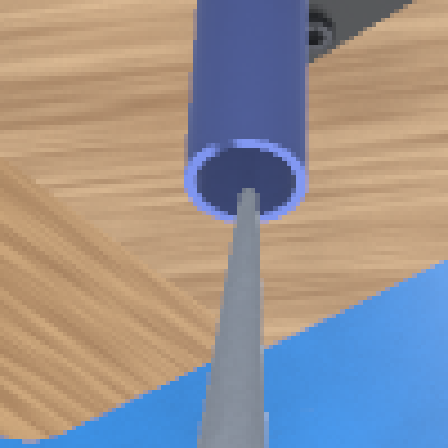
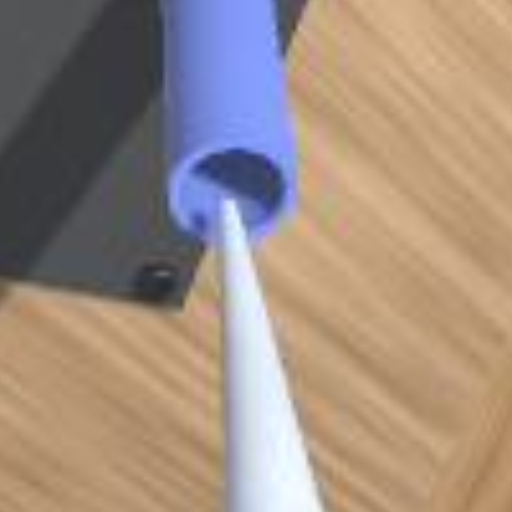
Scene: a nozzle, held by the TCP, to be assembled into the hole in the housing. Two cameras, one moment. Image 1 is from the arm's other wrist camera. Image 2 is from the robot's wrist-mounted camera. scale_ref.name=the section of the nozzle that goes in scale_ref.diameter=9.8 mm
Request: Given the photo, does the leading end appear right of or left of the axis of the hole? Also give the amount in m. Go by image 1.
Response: Right, 0.0004 m
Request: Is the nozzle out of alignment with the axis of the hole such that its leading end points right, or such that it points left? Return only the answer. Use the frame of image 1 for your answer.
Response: Right
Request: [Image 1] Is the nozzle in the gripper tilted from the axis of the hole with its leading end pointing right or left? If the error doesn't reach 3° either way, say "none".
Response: none
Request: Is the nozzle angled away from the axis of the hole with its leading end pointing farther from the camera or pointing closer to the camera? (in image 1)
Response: Closer
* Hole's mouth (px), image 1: (245, 182)
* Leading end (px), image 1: (249, 194)
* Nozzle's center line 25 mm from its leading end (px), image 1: (235, 389)
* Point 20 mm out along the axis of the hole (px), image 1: (241, 327)
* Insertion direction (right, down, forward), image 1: [0.01, -0.71, 0.71]
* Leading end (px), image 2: (226, 206)
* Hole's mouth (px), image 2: (233, 192)
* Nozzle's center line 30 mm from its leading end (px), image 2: (257, 414)
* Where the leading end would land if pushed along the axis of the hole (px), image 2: (225, 192)
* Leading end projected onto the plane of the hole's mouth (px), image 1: (249, 178)
